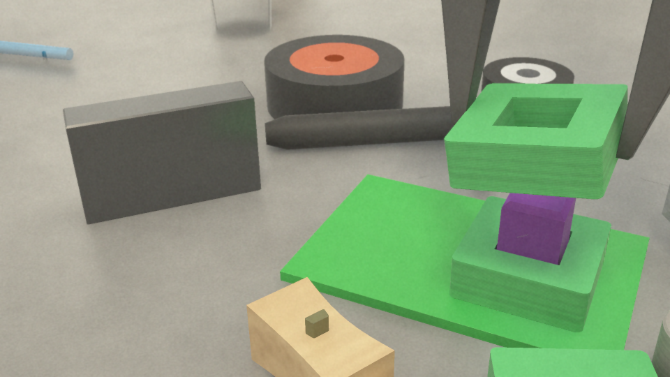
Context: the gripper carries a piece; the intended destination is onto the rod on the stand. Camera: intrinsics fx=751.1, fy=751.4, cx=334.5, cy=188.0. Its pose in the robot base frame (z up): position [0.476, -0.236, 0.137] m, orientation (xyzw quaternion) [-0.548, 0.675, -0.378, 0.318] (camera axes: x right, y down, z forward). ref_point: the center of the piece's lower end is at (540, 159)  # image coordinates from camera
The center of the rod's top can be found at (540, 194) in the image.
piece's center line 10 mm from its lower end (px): (538, 123)
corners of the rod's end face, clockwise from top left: (522, 178), (570, 188), (560, 212), (509, 200)
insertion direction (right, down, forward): [0.02, 0.86, 0.51]
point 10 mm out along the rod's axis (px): (545, 161)
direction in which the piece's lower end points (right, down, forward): [0.18, 0.87, 0.45]
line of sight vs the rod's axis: 60°
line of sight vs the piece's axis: 63°

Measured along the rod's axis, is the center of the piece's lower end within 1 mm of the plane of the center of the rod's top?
no

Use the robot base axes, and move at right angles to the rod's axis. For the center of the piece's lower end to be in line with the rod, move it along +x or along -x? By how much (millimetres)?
+x, 5 mm

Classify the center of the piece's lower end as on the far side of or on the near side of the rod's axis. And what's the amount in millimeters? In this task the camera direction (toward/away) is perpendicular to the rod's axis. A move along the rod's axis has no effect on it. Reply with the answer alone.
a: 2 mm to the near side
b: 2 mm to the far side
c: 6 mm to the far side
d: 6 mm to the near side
d

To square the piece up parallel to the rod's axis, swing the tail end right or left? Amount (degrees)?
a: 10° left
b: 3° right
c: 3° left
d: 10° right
d

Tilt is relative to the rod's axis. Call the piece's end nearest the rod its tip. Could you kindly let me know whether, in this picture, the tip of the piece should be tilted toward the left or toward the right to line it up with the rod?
The tip should be tilted toward the left.

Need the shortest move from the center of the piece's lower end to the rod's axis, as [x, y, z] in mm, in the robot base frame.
[4.8, -4.0, 0.0]

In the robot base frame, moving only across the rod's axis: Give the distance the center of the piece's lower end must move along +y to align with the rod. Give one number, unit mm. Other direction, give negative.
-4

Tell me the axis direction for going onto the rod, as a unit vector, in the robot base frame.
[0.00, 0.00, -1.00]

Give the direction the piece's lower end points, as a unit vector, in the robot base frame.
[-0.09, -0.15, -0.99]

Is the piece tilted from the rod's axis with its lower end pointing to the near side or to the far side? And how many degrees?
0°

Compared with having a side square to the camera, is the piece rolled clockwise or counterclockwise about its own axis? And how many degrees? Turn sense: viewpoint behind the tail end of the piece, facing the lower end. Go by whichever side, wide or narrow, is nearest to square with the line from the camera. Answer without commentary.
clockwise, 16°
